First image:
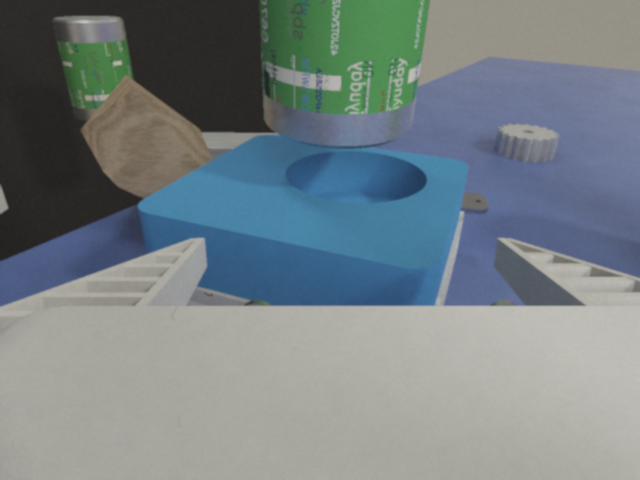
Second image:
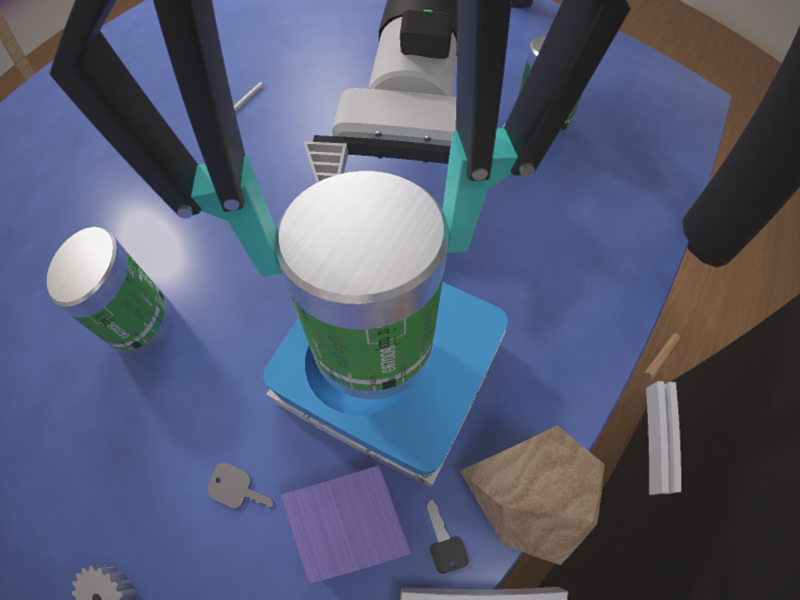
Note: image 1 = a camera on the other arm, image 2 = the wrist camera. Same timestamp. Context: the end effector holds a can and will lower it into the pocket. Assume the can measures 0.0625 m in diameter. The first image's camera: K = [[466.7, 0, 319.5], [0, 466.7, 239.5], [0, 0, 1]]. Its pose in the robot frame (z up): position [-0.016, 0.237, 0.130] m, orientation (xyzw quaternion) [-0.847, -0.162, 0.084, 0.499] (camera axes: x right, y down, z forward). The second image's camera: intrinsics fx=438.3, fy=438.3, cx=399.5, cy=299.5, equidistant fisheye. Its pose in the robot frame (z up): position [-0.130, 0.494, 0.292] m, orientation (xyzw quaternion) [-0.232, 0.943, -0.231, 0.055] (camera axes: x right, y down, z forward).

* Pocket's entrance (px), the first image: (355, 173)
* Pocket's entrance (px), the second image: (358, 361)
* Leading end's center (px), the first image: (337, 121)

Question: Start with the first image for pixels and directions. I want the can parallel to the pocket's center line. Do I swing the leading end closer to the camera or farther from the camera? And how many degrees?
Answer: 5.0° closer
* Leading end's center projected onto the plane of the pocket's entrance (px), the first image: (335, 174)
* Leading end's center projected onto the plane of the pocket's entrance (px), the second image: (375, 360)
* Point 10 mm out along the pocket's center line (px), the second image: (357, 355)
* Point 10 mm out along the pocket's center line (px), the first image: (357, 152)

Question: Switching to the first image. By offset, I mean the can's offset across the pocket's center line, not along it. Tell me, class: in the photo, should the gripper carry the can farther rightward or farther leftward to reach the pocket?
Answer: It should carry it farther rightward.

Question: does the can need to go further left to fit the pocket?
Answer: no
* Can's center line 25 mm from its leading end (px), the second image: (370, 321)
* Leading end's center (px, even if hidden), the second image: (372, 344)
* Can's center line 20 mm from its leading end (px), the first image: (340, 73)

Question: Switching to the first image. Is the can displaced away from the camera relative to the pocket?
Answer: No

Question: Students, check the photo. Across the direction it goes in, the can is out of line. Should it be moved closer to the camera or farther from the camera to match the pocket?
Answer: Farther
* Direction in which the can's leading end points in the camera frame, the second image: [0.00, 0.54, 0.84]
